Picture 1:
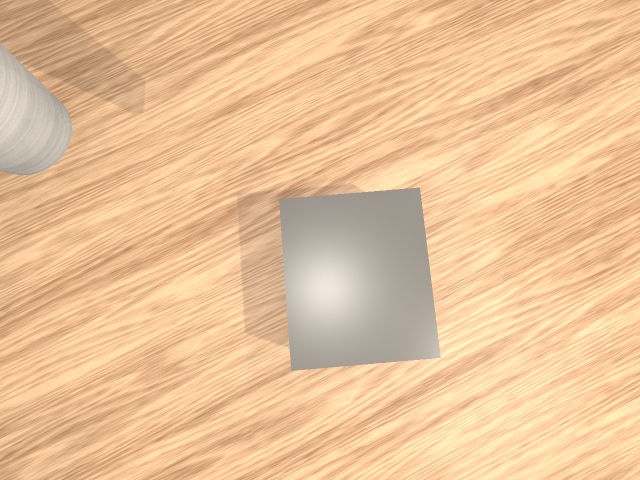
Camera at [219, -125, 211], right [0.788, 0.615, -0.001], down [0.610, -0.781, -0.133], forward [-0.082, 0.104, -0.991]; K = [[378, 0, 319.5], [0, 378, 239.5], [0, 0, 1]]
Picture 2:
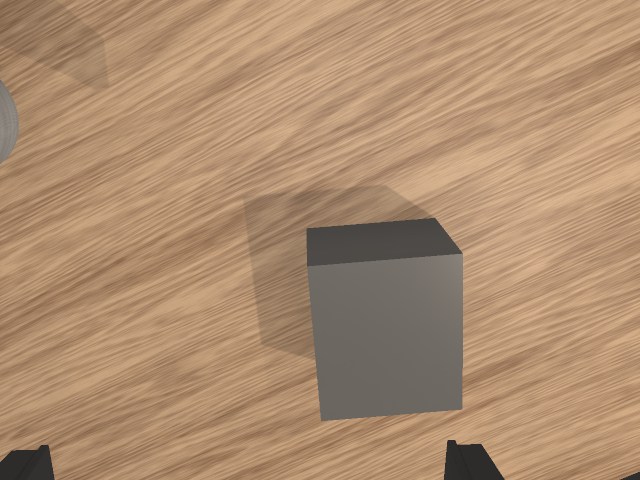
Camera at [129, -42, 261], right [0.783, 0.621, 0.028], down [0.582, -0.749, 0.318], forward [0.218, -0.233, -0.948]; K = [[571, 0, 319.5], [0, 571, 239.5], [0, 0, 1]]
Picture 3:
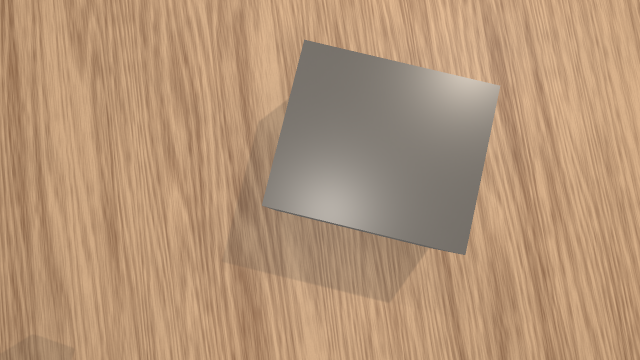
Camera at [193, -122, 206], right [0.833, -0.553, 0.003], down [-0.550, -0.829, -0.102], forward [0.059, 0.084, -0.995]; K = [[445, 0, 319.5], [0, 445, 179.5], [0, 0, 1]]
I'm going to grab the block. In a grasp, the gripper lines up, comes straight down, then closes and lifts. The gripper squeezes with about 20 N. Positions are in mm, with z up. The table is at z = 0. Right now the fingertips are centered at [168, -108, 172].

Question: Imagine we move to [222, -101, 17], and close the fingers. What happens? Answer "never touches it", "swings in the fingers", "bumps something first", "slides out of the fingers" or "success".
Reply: success
